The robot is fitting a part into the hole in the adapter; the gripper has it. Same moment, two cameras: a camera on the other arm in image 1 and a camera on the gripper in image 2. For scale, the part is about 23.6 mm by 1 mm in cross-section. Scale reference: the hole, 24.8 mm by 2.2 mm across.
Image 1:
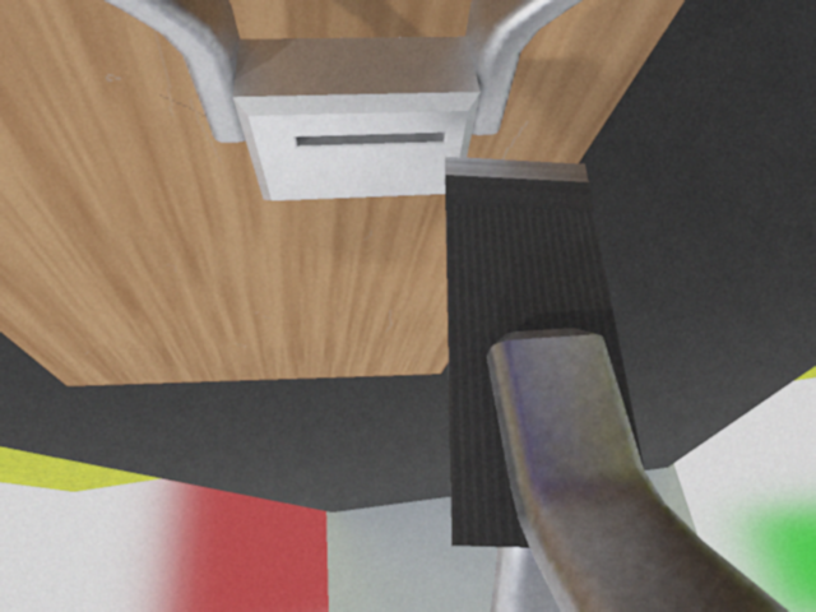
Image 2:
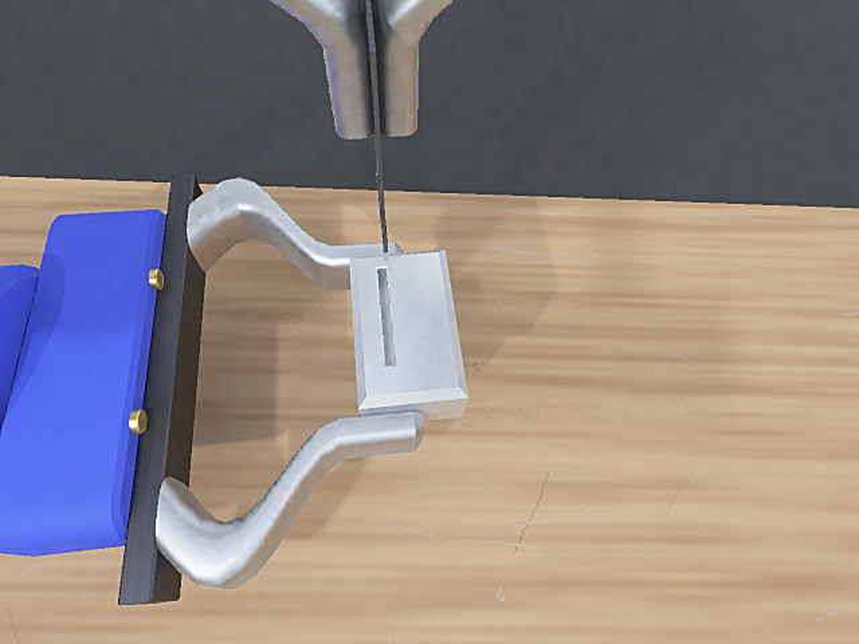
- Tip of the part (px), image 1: (514, 162)
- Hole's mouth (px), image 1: (371, 140)
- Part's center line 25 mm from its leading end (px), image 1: (528, 290)
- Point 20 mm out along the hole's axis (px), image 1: (380, 238)
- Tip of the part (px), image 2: (382, 215)
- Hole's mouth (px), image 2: (385, 314)
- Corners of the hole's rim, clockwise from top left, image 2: (376, 268), (386, 267), (395, 364), (385, 365)
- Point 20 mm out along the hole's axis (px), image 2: (381, 265)
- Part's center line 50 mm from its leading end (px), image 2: (370, 37)
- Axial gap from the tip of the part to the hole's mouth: 4.8 mm
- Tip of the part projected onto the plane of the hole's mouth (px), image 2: (383, 228)
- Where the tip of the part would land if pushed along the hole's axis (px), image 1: (509, 141)
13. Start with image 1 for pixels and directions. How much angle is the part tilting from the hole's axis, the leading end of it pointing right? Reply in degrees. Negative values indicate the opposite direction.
6.5
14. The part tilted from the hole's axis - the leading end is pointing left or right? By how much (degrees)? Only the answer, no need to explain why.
Right, 6.5°
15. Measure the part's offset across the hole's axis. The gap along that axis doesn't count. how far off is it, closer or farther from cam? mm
farther, 6.9 mm
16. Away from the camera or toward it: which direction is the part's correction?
Toward the camera.
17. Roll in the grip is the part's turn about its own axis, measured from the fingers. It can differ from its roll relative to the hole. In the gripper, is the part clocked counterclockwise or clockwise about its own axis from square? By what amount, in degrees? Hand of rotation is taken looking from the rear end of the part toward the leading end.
0.0°
